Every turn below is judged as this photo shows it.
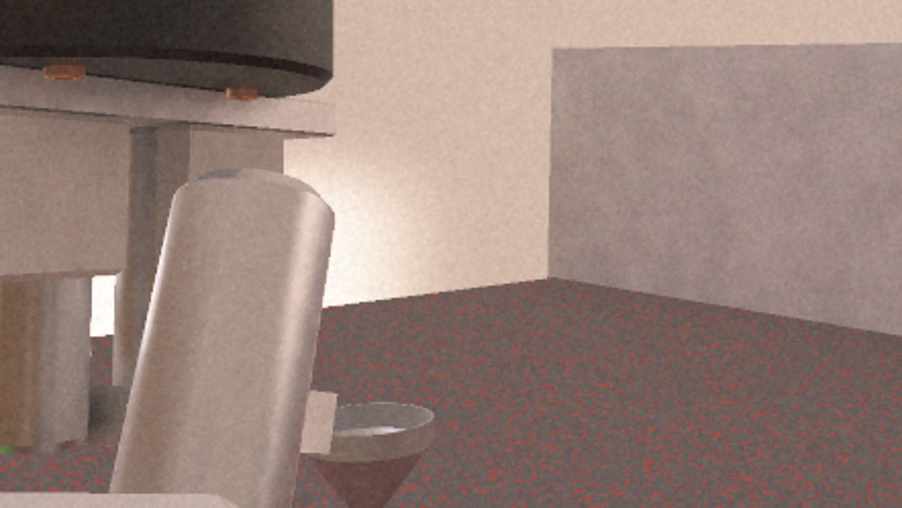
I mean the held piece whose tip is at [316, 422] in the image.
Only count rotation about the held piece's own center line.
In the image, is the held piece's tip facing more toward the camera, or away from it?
toward

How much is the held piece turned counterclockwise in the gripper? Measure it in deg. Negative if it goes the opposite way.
-12
